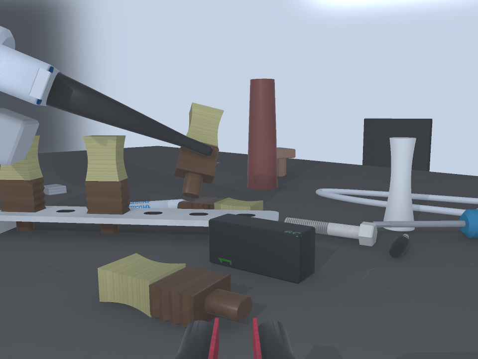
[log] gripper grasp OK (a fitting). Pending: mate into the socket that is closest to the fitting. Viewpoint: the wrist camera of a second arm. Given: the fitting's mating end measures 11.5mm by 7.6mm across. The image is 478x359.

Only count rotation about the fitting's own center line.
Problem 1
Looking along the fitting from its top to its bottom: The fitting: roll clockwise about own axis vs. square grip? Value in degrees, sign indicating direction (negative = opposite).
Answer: 7
